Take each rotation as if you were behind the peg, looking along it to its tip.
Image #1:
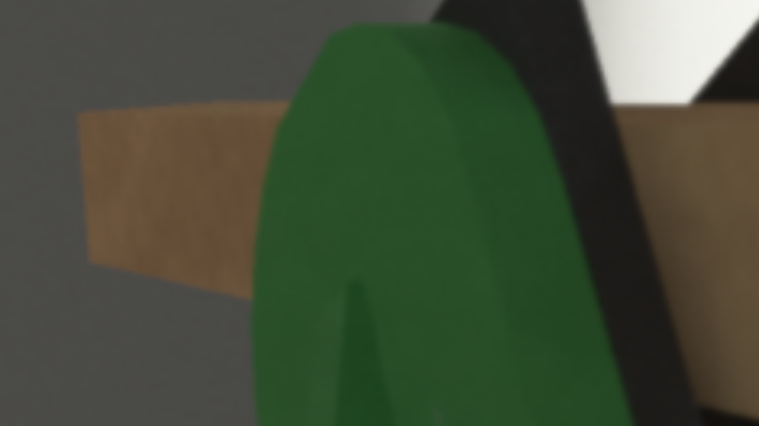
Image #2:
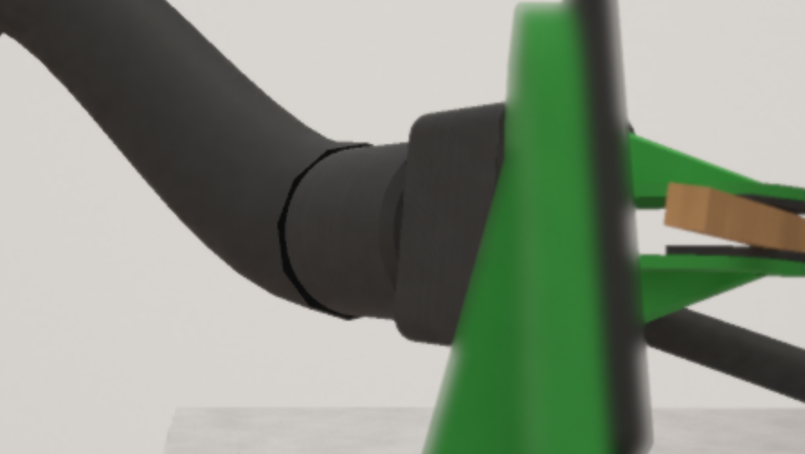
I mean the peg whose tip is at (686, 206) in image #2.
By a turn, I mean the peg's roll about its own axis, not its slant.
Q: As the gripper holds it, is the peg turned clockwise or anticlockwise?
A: anticlockwise
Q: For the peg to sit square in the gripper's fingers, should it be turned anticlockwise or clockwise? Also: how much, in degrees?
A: 5° clockwise
